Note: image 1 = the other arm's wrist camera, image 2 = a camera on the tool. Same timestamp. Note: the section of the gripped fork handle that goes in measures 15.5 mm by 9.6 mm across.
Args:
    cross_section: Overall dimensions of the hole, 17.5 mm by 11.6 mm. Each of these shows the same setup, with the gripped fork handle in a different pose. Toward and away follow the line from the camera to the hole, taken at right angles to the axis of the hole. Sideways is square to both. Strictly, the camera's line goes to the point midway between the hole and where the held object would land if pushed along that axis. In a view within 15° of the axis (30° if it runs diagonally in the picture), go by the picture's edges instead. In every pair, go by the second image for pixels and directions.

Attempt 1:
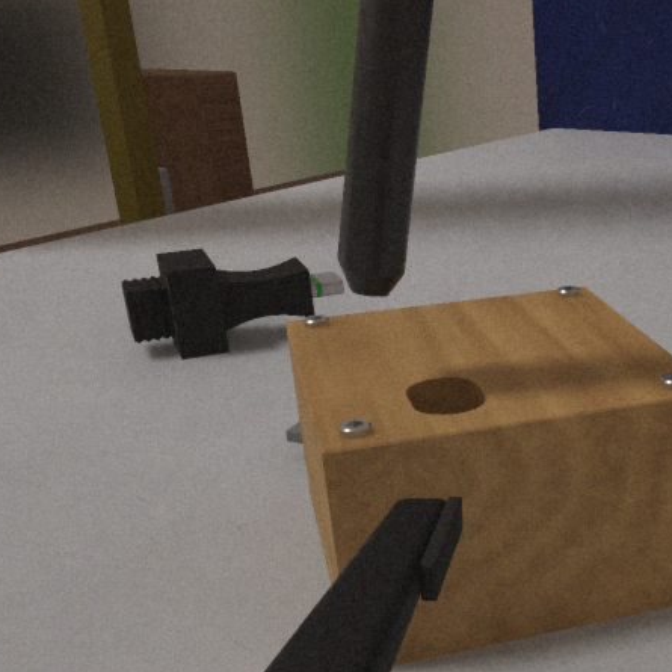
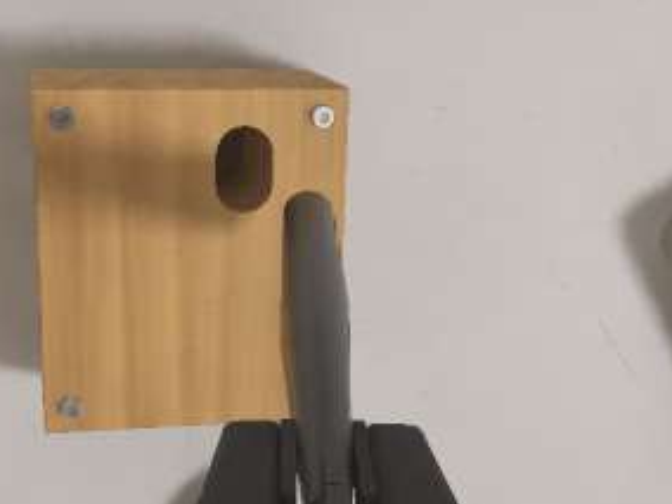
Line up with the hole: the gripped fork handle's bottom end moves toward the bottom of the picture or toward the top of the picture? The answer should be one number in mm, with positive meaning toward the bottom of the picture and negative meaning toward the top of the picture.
-8.2

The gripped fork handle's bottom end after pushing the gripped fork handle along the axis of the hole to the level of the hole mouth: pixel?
(289, 208)

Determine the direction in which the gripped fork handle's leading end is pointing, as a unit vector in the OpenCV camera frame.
[0.01, -0.32, 0.95]

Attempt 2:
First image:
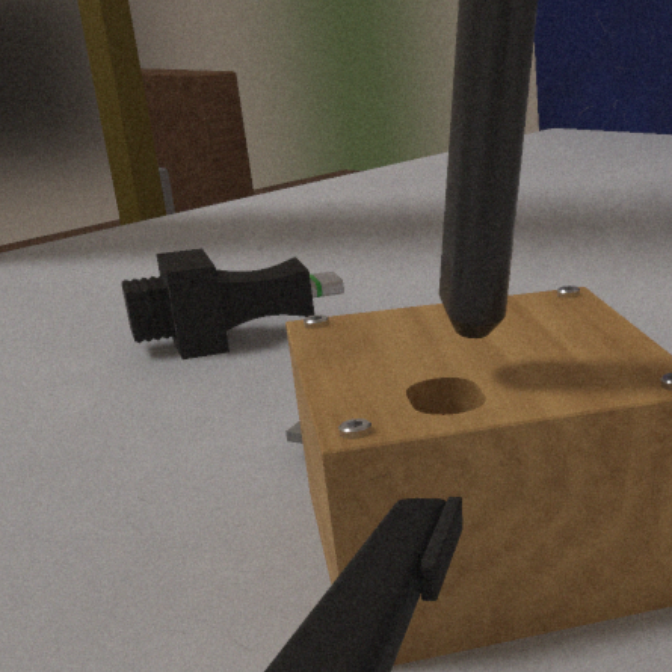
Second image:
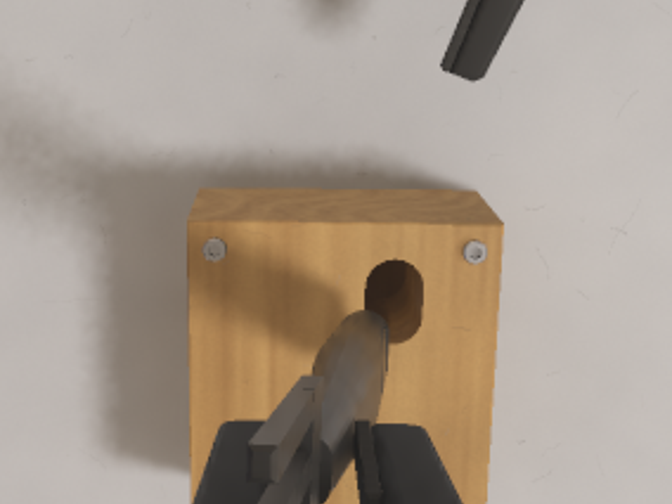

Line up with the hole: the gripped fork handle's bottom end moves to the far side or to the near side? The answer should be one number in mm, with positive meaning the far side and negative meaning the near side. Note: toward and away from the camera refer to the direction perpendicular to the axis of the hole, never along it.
-4.9

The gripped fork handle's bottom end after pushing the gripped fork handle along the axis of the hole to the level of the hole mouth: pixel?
(361, 335)

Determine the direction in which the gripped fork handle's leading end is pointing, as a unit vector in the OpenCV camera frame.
[0.11, -0.08, 0.99]

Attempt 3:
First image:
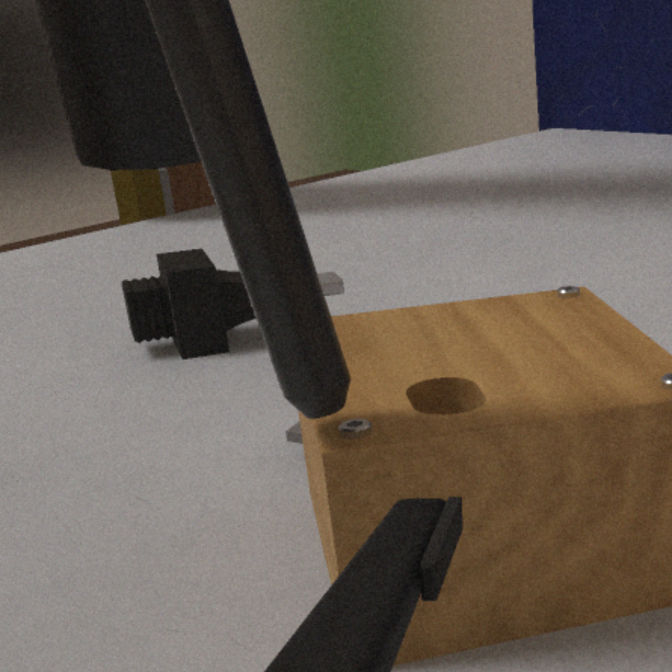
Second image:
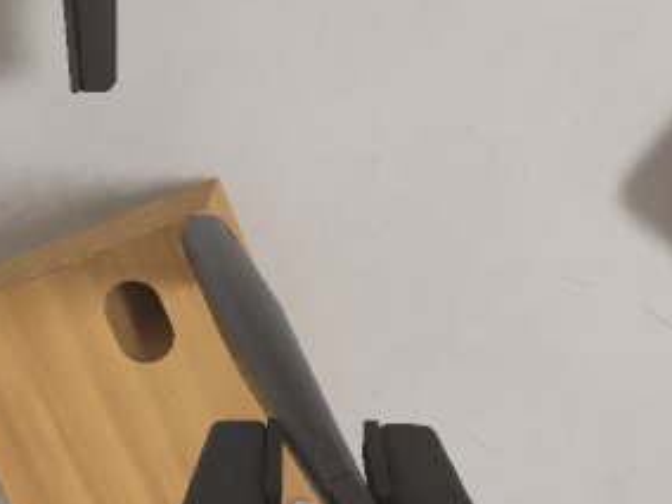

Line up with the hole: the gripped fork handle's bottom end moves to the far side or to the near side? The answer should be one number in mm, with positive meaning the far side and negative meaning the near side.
20.1

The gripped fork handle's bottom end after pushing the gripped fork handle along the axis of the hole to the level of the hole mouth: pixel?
(212, 244)

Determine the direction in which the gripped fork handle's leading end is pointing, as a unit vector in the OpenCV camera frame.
[-0.16, -0.27, 0.95]

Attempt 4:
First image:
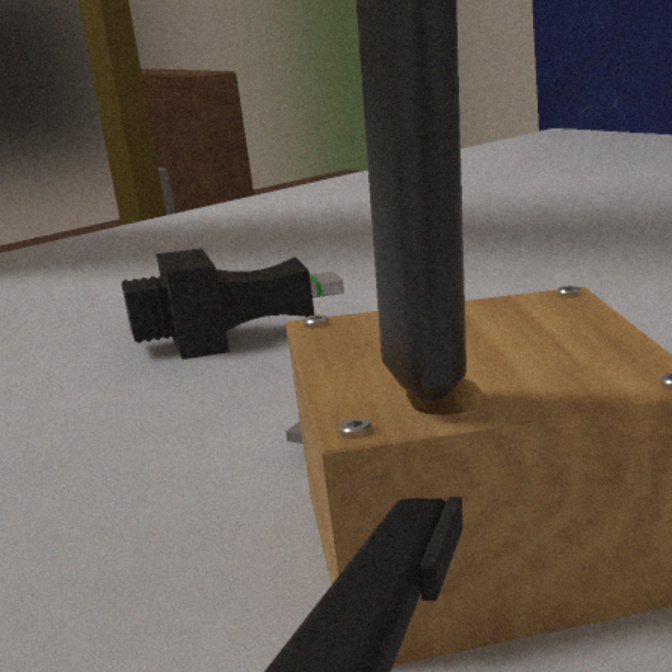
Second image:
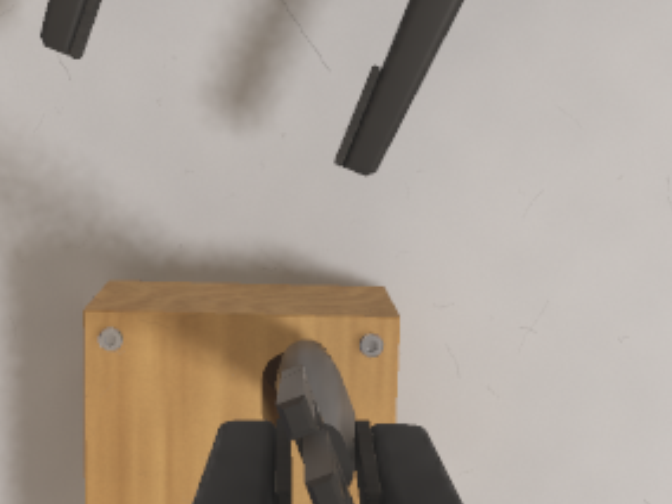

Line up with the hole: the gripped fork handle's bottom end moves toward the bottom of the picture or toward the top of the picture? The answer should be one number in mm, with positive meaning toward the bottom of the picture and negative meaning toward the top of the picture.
4.3

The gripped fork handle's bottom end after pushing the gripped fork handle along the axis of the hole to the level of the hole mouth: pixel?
(310, 373)

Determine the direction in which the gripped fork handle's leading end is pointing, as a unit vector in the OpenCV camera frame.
[0.02, -0.03, 1.00]

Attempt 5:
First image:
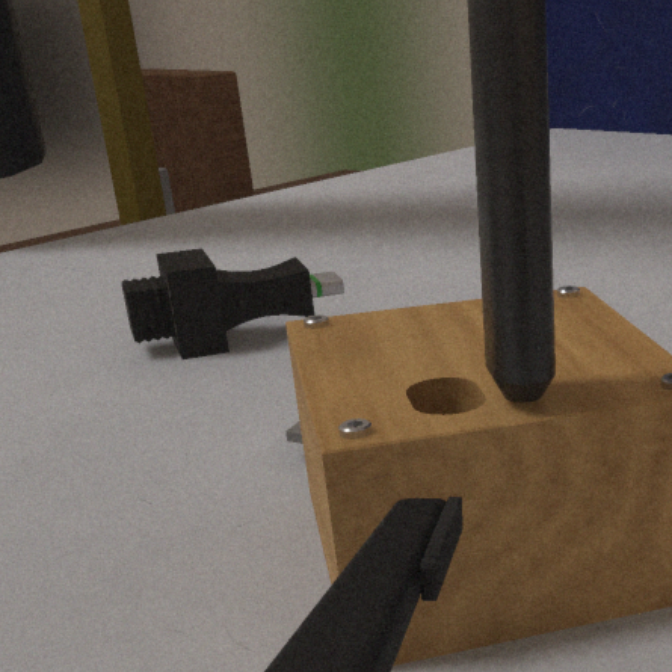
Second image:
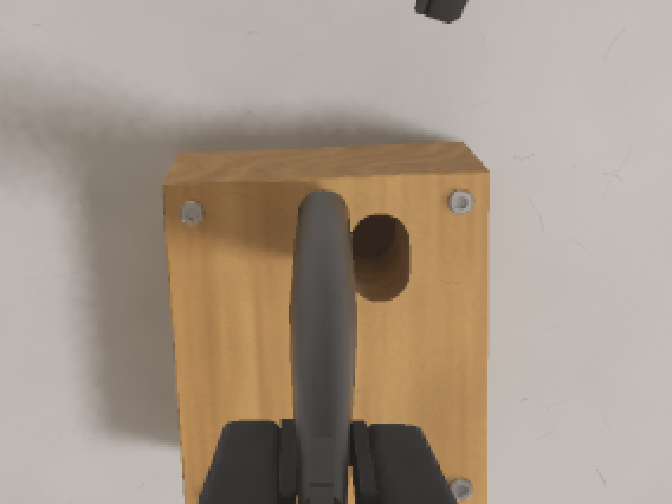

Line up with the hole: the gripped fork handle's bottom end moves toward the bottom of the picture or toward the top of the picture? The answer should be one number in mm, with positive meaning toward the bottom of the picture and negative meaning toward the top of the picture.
6.7

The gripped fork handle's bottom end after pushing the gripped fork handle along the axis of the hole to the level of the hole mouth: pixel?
(323, 224)

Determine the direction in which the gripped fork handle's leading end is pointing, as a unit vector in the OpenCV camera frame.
[0.04, -0.32, 0.95]

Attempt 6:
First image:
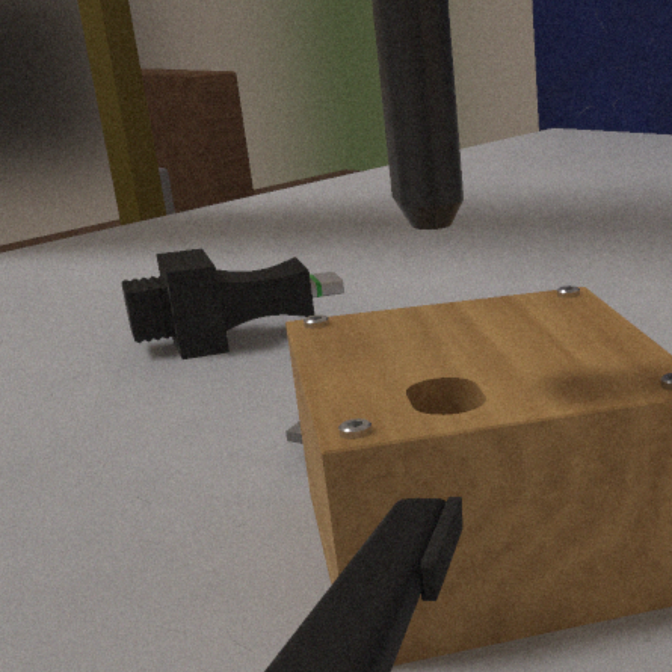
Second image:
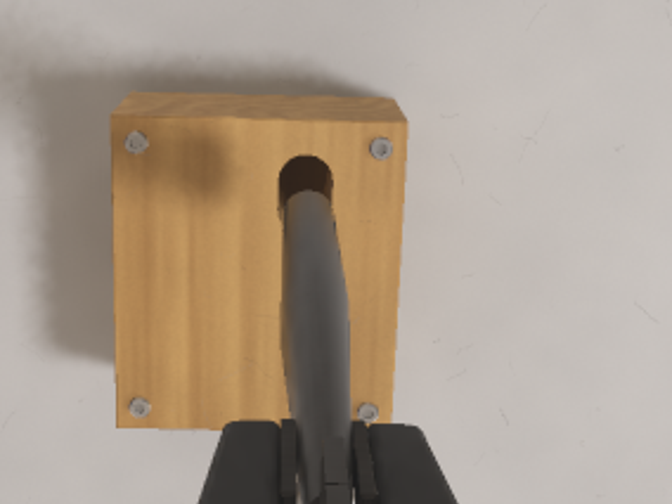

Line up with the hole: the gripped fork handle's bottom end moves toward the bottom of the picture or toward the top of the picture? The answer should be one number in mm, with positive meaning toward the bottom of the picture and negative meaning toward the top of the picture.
0.0

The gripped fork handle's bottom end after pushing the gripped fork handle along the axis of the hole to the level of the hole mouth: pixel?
(305, 195)

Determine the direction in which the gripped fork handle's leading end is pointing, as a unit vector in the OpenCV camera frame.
[0.01, -0.32, 0.95]
